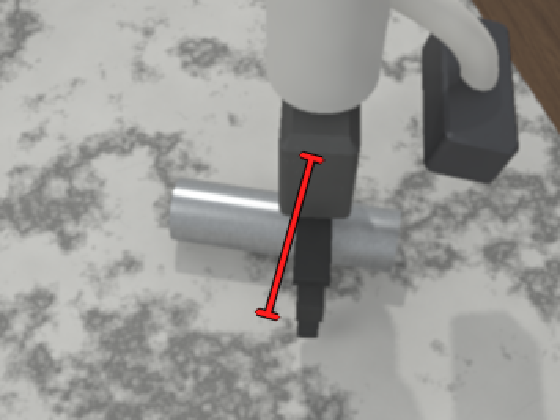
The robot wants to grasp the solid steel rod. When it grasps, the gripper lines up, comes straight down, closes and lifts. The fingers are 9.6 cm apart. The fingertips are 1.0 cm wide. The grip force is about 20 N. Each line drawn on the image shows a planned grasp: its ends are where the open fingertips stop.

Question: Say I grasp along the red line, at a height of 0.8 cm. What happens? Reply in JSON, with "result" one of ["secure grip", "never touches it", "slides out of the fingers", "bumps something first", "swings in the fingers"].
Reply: {"result": "secure grip"}
